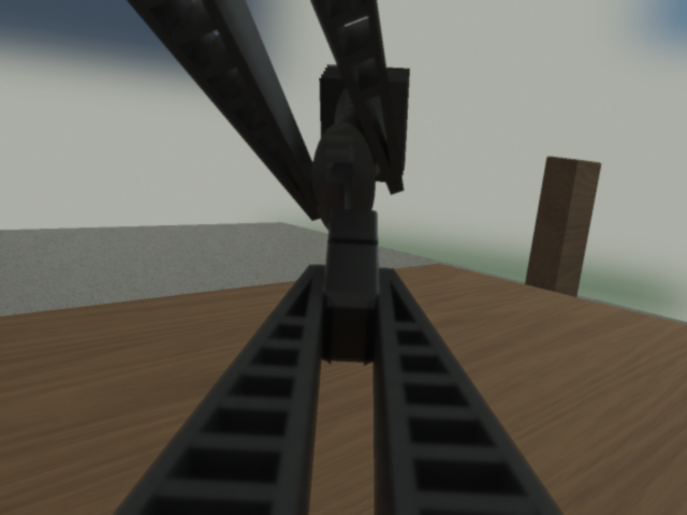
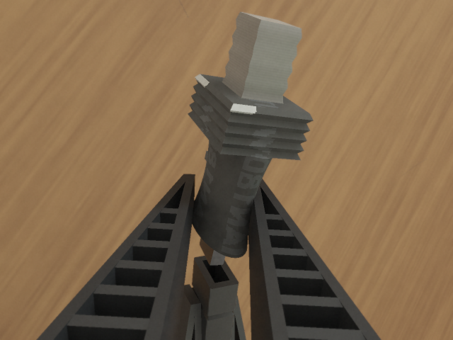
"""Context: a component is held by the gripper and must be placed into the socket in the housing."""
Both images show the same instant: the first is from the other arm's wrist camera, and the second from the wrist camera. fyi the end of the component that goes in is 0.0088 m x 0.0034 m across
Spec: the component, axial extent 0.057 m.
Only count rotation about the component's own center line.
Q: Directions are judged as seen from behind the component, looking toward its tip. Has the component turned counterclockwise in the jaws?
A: yes
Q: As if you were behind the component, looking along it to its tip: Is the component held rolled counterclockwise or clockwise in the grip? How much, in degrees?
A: counterclockwise, 21 deg
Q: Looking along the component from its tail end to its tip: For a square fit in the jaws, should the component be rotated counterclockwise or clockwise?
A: clockwise
